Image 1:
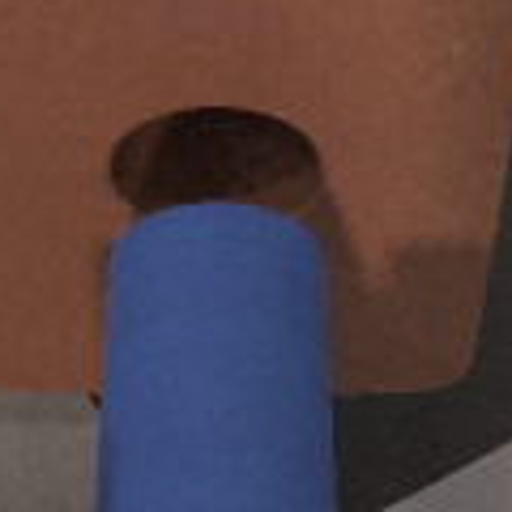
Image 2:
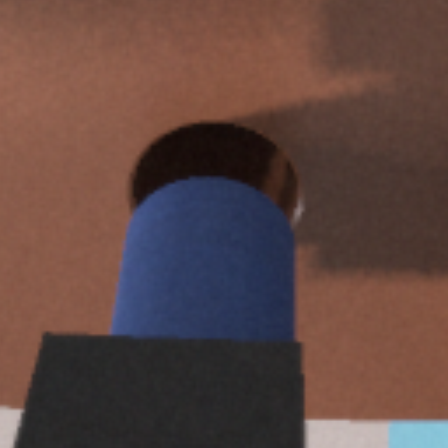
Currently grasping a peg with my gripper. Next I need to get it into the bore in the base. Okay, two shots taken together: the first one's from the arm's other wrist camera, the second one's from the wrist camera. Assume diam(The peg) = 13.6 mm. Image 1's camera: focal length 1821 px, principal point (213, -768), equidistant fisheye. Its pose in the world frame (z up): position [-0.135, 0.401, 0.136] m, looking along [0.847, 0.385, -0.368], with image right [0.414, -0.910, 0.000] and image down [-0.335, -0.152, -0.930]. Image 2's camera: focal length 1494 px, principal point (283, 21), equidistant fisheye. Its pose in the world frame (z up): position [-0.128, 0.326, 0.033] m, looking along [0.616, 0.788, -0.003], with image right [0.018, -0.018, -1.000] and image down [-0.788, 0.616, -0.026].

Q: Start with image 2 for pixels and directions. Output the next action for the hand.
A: It's lined up and straight, so push it straight in.
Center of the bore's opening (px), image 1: (215, 177)
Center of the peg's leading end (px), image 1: (217, 265)
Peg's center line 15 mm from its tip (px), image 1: (215, 462)
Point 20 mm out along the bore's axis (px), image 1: (214, 426)
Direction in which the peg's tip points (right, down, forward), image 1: [0.01, -0.37, 0.93]
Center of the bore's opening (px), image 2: (215, 195)
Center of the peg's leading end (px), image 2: (210, 248)
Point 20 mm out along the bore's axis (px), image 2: (202, 350)
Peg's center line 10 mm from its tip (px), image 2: (203, 328)
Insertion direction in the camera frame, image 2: [0.01, -0.47, 0.88]
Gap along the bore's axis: 7.6 mm
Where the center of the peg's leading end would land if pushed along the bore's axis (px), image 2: (214, 194)
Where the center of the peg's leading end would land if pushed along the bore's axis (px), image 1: (217, 176)
